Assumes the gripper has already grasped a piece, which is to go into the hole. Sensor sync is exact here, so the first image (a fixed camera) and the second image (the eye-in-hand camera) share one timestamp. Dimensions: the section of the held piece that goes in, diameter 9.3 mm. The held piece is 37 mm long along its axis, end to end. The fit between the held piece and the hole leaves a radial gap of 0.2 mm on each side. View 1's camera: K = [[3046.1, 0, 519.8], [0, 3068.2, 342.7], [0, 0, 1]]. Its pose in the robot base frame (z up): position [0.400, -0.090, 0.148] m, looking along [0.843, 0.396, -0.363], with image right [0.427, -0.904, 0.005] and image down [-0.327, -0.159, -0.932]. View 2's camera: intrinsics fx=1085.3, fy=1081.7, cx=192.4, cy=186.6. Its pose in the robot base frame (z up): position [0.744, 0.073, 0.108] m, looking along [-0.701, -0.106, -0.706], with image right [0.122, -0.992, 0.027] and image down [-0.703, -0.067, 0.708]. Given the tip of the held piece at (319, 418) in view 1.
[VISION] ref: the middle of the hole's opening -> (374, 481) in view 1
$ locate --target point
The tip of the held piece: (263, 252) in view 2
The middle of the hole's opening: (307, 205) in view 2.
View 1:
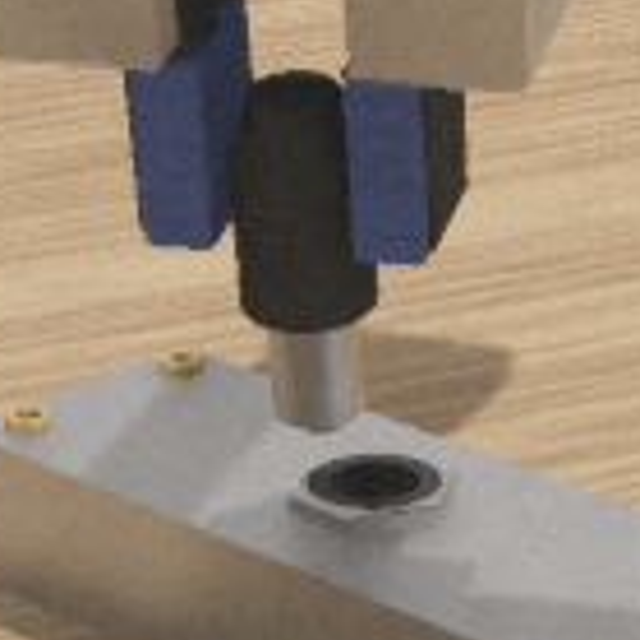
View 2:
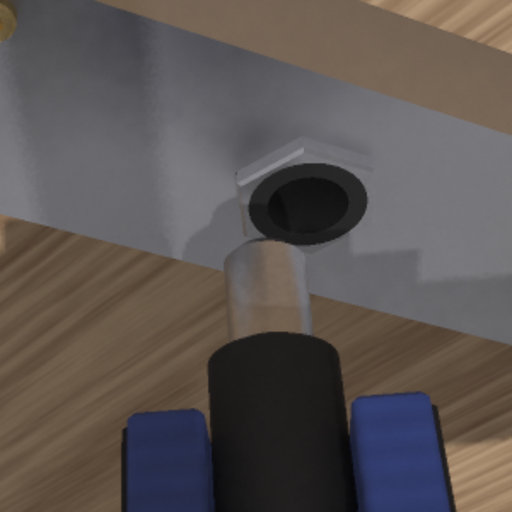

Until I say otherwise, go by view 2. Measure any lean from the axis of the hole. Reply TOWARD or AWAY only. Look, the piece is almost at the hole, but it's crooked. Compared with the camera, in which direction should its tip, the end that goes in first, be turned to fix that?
AWAY
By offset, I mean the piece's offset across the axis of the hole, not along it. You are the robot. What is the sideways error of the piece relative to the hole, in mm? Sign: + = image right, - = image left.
-5.7 mm
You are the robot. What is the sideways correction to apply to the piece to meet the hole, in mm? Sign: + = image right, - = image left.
+5.7 mm
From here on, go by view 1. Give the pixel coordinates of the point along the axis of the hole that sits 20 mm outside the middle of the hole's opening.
(371, 299)
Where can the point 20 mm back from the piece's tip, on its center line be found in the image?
(305, 246)
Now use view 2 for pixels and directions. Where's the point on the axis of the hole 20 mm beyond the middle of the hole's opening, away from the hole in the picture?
(327, 343)
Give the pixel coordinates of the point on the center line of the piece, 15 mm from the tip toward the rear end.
(274, 372)
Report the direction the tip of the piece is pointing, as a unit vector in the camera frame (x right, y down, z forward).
[-0.04, -0.81, 0.59]
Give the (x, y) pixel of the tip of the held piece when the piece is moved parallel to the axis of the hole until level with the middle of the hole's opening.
(259, 211)
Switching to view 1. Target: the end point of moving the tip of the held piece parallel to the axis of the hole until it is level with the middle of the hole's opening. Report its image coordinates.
(320, 476)
